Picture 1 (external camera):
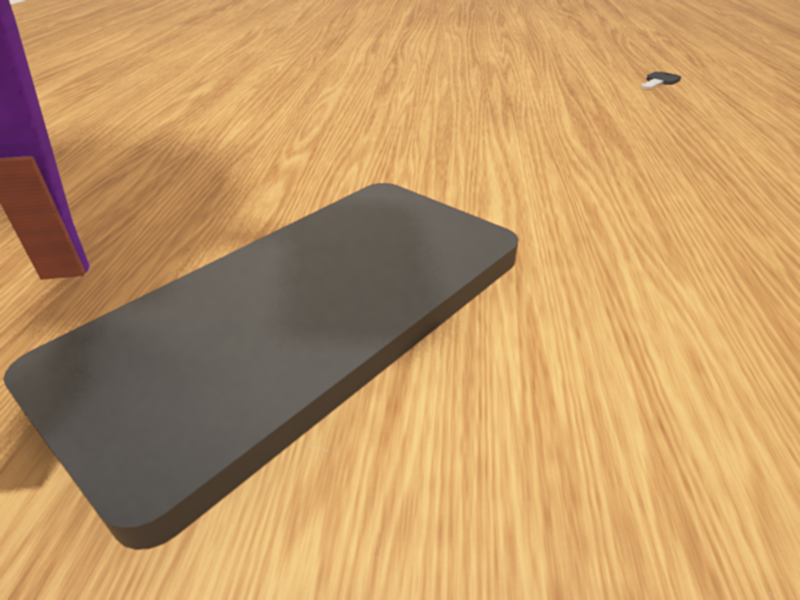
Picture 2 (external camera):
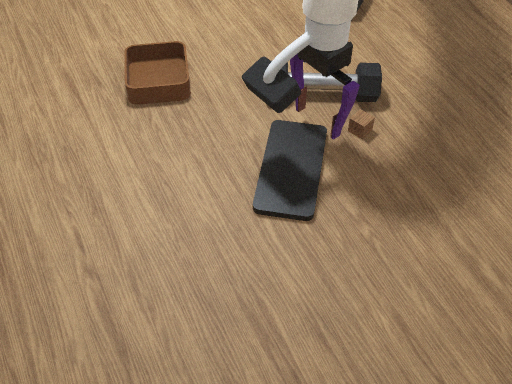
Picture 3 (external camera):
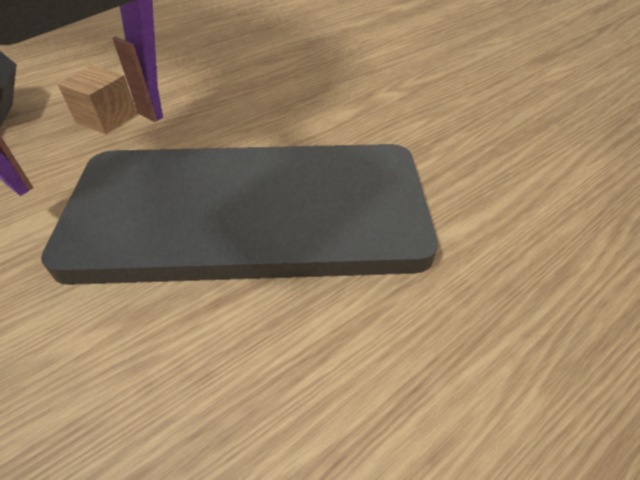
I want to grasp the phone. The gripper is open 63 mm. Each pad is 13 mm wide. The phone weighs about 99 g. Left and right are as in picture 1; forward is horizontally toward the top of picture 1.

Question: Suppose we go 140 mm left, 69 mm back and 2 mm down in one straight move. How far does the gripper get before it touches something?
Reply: About 33 mm
